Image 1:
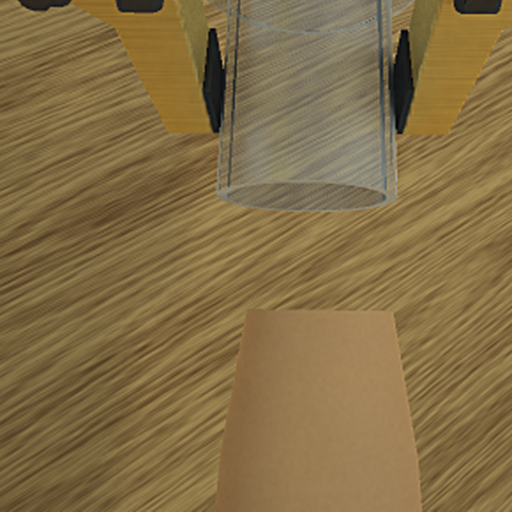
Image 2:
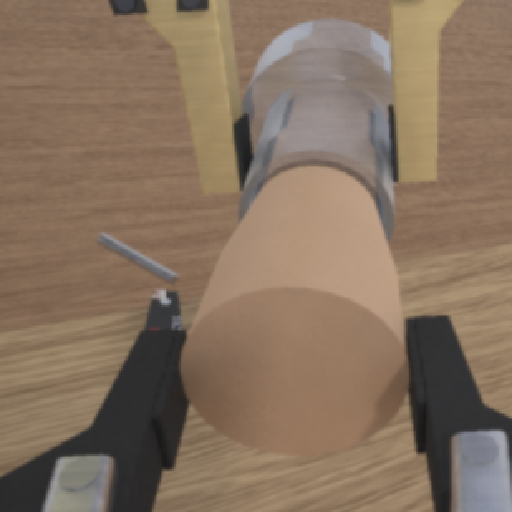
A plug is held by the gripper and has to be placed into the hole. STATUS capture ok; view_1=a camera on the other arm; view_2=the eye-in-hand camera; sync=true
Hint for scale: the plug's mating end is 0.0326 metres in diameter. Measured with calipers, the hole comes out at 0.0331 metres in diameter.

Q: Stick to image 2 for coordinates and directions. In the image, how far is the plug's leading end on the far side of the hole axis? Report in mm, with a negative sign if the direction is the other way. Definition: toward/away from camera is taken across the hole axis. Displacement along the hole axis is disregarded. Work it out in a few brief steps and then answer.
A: Image 2: leading end at (315, 221), hole at (316, 221)
Image 1: leading end at (319, 310), hole at (306, 198)
Let g be the gap along the axis, d the offset away from image 2's camera, and s the offset to the right in image 2
s ≈ -0.2 mm
In image 2 it looks 0.2 mm out along the axis: 0.52 g + 0.85 d = 0.2
In image 1 it looks 19.6 mm out along the axis: 0.99 g + 0.17 d + 0.04 s = 19.6
Solving: g = 22.1 mm, d = -13.3 mm
=> -13.3
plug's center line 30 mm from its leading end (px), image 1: (318, 506)
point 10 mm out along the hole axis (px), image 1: (305, 247)
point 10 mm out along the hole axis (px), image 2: (313, 243)
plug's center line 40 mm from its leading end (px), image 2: (298, 354)
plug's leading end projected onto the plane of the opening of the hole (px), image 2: (322, 172)
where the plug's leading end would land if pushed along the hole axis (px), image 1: (320, 186)
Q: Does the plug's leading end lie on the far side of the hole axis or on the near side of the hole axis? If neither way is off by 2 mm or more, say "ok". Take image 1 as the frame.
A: near side
